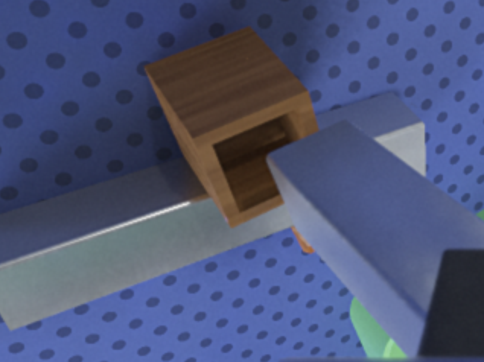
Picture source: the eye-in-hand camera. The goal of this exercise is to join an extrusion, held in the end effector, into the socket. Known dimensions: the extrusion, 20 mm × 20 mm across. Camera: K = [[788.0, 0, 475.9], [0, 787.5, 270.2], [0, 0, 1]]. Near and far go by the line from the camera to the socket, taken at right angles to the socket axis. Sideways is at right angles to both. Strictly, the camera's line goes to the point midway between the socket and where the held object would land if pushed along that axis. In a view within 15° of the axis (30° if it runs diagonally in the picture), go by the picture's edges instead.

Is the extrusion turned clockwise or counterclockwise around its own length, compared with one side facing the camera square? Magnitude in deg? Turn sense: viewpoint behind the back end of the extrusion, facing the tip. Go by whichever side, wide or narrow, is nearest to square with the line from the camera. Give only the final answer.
clockwise, 23 degrees
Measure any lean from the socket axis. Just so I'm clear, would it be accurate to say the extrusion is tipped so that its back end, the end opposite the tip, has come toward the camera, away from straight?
Yes
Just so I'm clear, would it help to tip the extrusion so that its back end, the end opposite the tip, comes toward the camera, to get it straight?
No
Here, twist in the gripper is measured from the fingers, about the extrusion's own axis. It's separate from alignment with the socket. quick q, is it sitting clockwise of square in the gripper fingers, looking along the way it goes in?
no
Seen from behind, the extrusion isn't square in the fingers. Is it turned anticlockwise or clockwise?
anticlockwise
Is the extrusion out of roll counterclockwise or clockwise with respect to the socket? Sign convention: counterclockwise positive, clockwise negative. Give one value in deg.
1
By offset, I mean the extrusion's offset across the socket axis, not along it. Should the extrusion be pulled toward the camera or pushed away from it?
pushed
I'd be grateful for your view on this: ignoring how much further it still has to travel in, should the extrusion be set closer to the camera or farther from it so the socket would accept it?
farther
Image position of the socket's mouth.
(268, 161)
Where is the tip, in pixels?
(322, 175)
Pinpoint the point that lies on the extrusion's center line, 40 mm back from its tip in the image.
(403, 251)
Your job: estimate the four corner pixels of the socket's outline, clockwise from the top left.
(211, 144), (298, 107), (318, 177), (239, 213)
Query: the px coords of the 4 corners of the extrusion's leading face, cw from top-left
(264, 155), (349, 117), (375, 194), (297, 232)
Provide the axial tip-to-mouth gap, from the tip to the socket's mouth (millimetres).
15.9 mm
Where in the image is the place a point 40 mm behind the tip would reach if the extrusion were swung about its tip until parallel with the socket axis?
(414, 287)
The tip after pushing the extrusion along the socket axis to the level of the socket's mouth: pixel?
(293, 139)
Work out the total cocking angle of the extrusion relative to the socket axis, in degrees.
13 degrees
